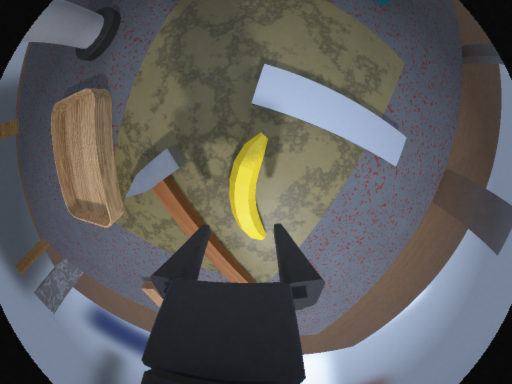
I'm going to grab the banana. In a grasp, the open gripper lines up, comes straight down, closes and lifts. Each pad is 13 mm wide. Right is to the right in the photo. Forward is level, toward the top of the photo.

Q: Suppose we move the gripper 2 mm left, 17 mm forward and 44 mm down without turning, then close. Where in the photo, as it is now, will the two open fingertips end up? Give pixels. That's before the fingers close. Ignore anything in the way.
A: (215, 195) and (269, 194)

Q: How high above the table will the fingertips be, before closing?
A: 10 mm

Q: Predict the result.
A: It's held firmly, and lifts cleanly.

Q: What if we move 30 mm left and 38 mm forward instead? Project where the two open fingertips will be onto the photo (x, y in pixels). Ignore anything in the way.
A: (174, 193) and (239, 191)
